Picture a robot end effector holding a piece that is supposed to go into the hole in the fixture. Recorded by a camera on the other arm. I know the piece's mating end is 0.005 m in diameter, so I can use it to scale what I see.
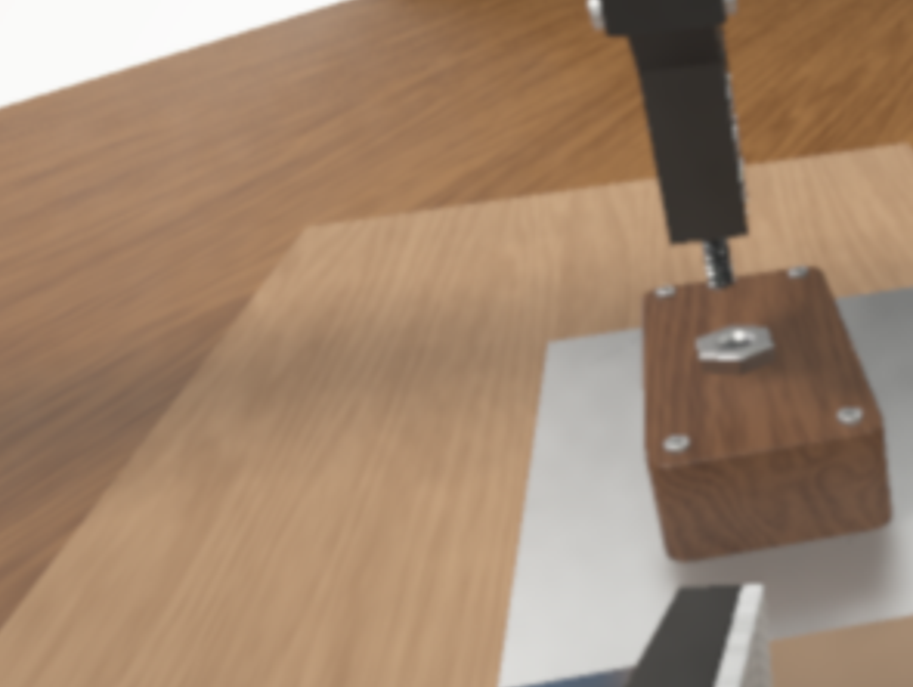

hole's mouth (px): (734, 340)
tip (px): (722, 283)
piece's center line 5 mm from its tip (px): (718, 259)

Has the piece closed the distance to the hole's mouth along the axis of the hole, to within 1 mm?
no
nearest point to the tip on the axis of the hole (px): (725, 283)
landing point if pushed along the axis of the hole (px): (731, 341)
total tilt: 8°
